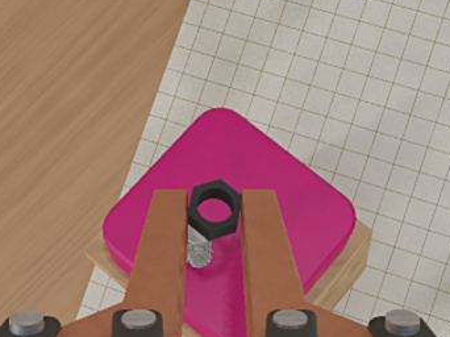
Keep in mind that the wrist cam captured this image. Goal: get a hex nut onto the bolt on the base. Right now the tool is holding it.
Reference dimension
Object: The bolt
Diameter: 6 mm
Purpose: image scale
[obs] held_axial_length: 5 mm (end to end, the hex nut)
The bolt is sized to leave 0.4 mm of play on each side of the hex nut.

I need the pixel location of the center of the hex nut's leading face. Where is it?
x=213, y=215
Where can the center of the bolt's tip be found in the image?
x=197, y=230
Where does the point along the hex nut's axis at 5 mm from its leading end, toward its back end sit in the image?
x=215, y=205
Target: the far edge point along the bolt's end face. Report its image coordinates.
x=196, y=216
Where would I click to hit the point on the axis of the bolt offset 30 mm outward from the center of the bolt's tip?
x=193, y=175
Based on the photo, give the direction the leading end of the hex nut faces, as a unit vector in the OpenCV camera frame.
[-0.06, 0.37, 0.93]
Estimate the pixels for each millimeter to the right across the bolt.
5.0
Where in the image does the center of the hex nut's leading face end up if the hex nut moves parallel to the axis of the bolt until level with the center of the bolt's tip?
x=213, y=229
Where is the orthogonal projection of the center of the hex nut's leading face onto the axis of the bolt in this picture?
x=196, y=215
